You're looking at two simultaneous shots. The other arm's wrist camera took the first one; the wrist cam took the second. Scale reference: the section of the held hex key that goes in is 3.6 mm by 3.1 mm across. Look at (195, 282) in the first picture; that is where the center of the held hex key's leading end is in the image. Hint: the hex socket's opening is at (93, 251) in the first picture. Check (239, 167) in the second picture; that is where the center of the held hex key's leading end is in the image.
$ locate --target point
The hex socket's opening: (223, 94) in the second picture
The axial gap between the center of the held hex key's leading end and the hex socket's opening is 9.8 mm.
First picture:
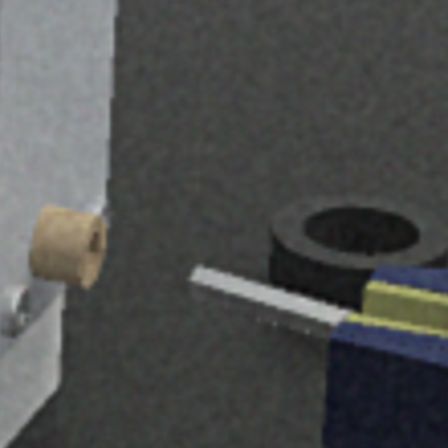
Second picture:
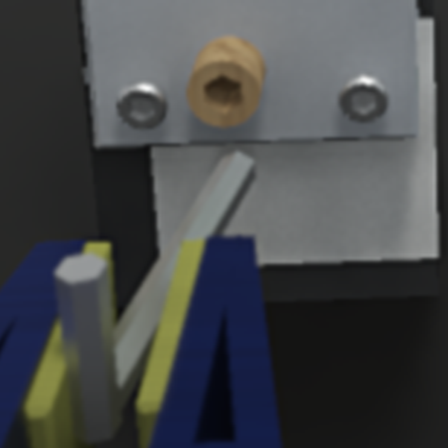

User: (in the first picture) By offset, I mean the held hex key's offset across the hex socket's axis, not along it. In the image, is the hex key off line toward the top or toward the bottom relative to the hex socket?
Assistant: Toward the bottom
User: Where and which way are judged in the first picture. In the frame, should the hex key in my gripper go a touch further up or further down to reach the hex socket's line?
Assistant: up
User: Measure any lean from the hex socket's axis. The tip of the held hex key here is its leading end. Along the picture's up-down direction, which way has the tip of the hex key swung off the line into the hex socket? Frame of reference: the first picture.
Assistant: Upward
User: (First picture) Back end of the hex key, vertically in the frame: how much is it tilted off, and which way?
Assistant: 5°, down
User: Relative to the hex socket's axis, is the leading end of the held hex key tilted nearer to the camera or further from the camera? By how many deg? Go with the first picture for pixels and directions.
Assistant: further, 10°
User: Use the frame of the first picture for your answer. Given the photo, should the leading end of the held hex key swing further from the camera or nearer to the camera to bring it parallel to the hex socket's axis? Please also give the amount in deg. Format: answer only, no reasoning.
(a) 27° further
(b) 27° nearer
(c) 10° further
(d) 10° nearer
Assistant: d
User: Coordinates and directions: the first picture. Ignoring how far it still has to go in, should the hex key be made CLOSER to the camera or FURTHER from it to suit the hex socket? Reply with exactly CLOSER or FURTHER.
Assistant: CLOSER
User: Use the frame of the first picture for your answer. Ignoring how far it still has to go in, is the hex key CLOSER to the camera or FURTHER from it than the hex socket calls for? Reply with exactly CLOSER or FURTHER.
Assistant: FURTHER
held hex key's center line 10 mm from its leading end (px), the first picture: (285, 309)
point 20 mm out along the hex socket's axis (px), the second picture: (192, 205)
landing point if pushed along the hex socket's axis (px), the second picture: (251, 115)
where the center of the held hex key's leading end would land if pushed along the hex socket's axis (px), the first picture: (101, 263)
